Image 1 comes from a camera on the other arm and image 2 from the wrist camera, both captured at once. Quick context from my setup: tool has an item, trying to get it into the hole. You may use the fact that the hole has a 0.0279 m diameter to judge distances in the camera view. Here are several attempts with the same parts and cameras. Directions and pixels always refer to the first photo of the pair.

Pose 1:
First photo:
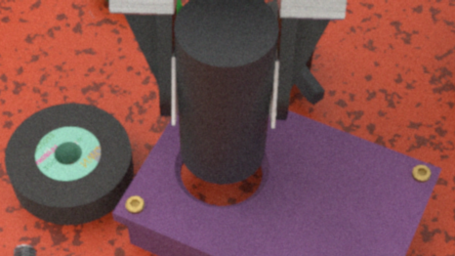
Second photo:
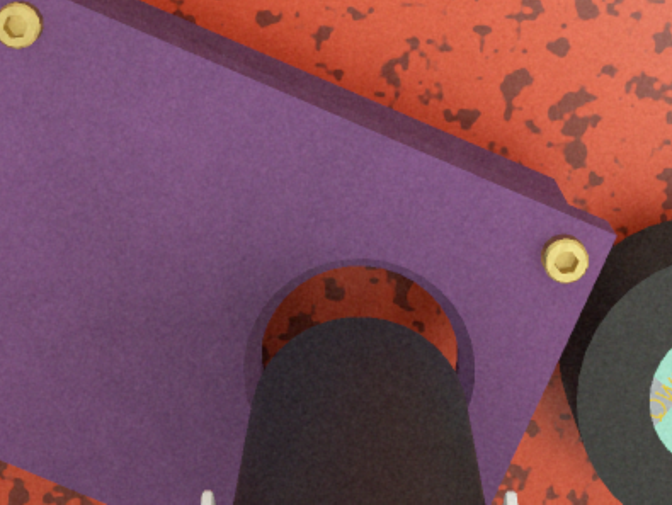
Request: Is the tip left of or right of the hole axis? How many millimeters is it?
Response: 0.0 mm
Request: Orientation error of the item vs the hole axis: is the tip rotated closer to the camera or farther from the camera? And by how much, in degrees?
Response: 0°

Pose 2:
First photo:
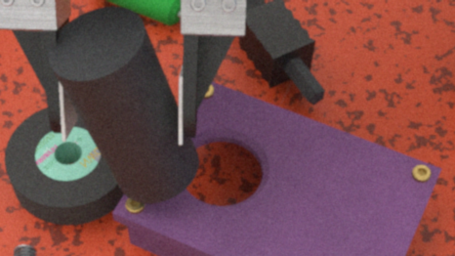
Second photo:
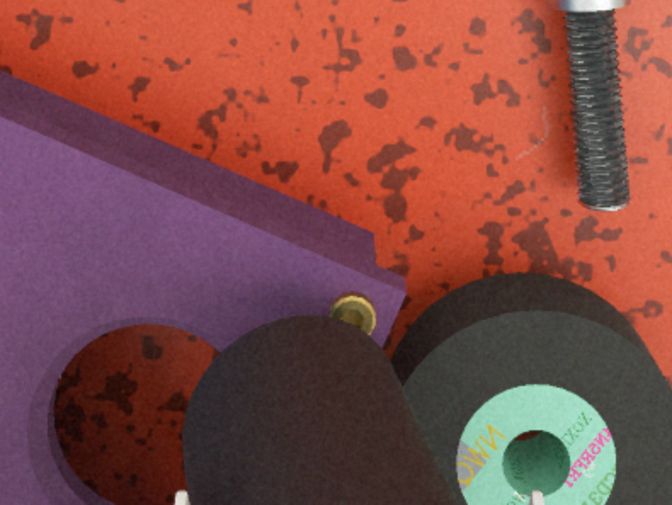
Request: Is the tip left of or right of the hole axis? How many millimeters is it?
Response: Left, 21.0 mm
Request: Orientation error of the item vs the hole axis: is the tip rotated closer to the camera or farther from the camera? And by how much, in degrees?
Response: Closer, 6°

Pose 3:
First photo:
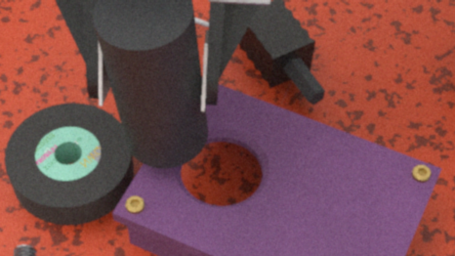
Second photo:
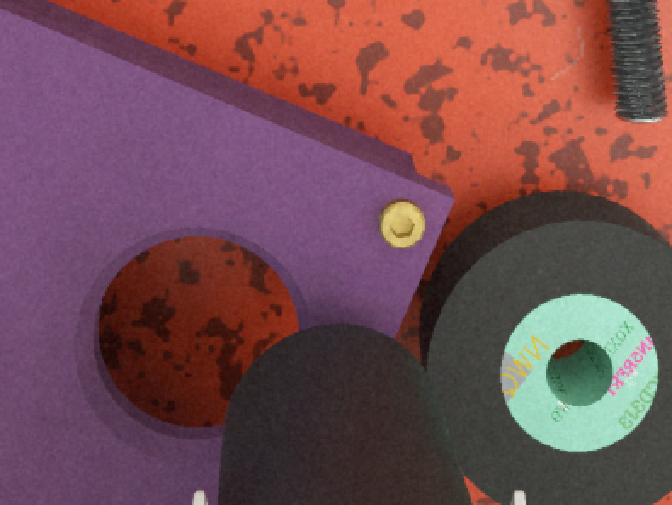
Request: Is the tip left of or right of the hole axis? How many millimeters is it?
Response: Left, 18.1 mm
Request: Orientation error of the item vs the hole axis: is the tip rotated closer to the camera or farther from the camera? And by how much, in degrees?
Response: 0°

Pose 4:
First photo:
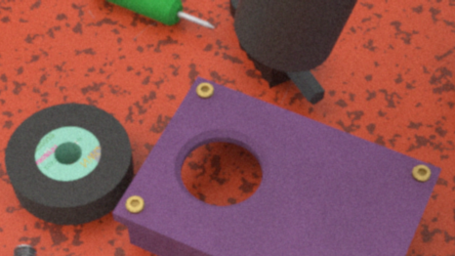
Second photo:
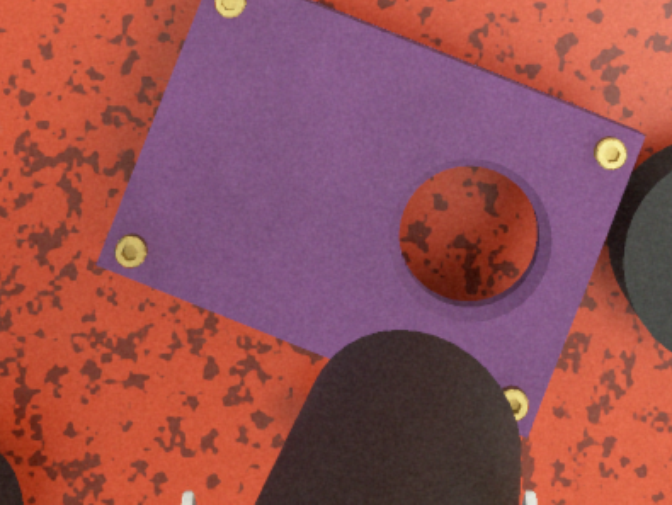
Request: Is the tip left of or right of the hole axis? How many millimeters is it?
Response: Right, 15.3 mm
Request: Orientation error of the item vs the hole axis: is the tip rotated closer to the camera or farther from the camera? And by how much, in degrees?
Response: 0°

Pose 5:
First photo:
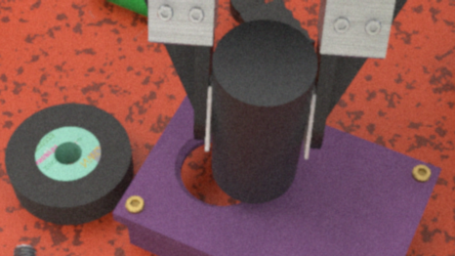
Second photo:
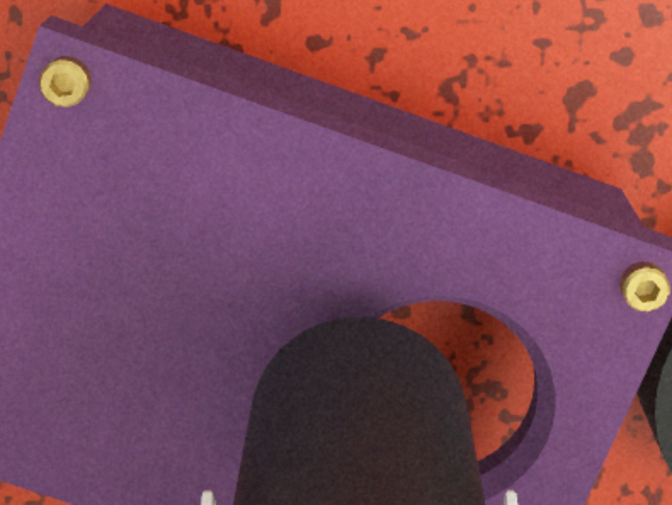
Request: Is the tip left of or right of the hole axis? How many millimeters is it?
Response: Right, 10.6 mm
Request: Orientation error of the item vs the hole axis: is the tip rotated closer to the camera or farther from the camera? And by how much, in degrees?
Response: Farther, 5°

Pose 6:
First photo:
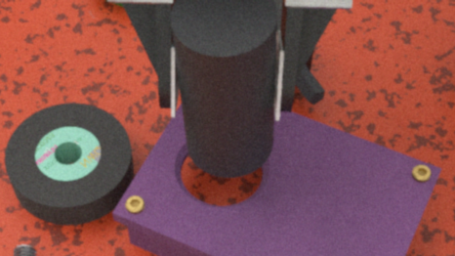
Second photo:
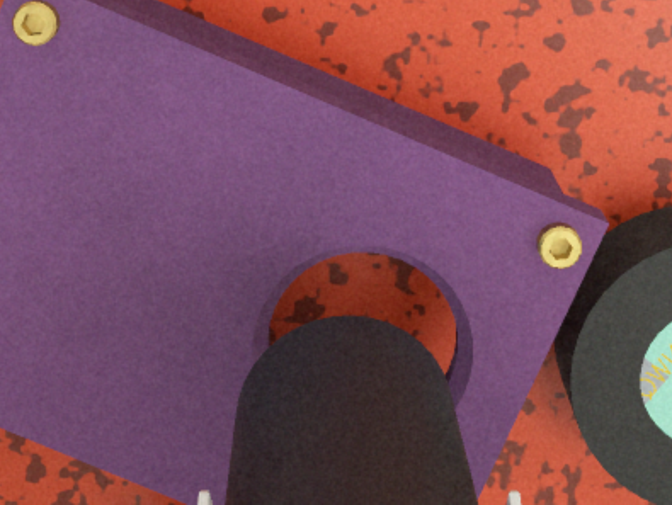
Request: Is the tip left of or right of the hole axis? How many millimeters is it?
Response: Right, 2.3 mm
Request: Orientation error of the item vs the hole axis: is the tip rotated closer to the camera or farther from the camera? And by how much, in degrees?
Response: 0°
